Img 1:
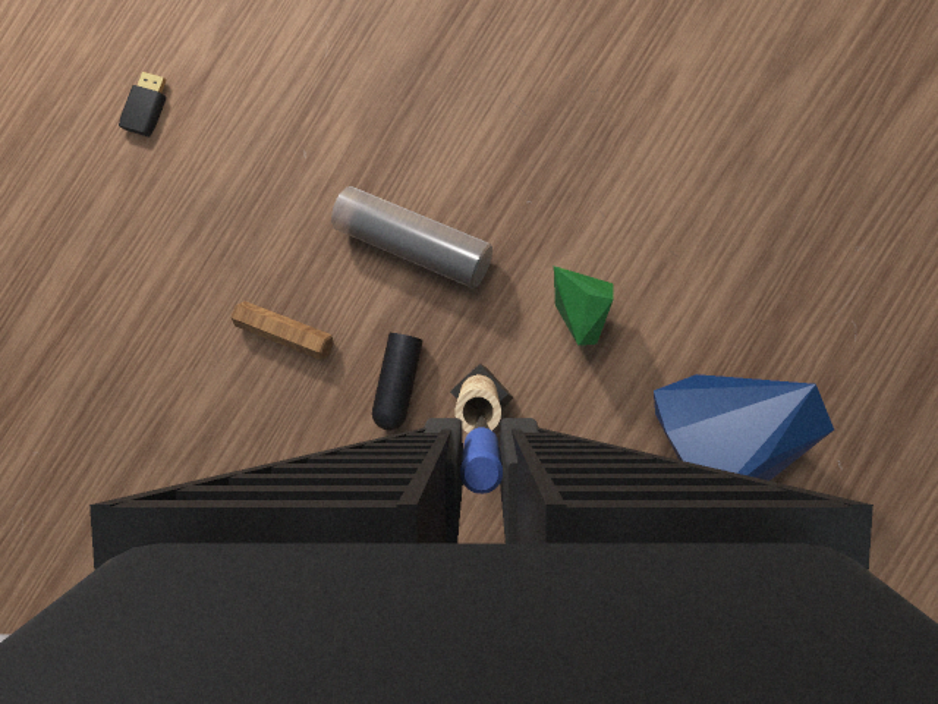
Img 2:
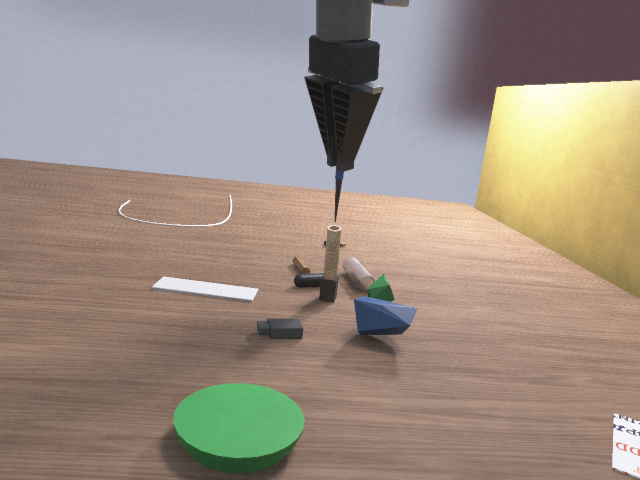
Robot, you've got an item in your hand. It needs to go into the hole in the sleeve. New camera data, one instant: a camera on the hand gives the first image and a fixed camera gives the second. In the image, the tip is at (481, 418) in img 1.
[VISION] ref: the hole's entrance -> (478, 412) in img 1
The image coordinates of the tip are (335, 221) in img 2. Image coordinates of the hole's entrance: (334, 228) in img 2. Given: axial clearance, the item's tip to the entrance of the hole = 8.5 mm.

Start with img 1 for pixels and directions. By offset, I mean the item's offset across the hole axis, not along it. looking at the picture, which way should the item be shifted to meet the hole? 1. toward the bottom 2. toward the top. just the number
2
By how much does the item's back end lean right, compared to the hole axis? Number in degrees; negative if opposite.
0
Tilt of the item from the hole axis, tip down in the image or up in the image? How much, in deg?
1 degree down
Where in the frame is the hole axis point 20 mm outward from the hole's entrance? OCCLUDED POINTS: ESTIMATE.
(477, 420)
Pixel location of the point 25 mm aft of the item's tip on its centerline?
(481, 429)
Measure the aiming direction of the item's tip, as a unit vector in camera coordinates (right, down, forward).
[0.00, -0.03, 1.00]
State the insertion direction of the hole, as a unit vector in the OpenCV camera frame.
[0.00, -0.04, 1.00]
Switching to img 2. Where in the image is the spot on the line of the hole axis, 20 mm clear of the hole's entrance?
(335, 212)
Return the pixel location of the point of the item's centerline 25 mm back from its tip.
(337, 201)
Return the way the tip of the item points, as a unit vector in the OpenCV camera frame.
[-0.07, 0.89, 0.45]
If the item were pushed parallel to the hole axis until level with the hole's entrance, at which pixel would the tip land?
(334, 228)
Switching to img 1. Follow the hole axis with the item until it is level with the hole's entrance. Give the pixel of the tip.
(481, 414)
